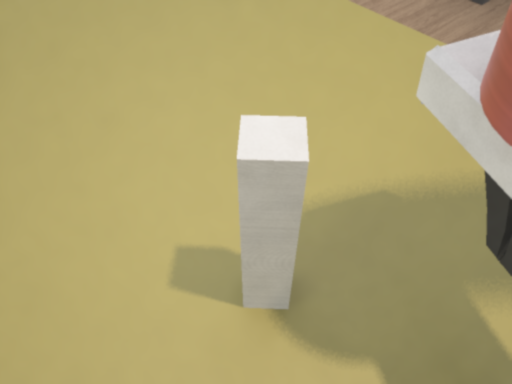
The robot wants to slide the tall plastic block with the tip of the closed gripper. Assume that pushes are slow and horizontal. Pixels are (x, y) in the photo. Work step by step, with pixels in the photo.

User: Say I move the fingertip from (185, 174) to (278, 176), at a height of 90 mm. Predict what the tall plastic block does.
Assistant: Center of mass: (268, 229)
The push is 90 mm up, and the edge of the base is 12 mm past the center of mass.
Tipping takes table friction over about 0.1, and most tables have more.
Answer: It starts to tip over.
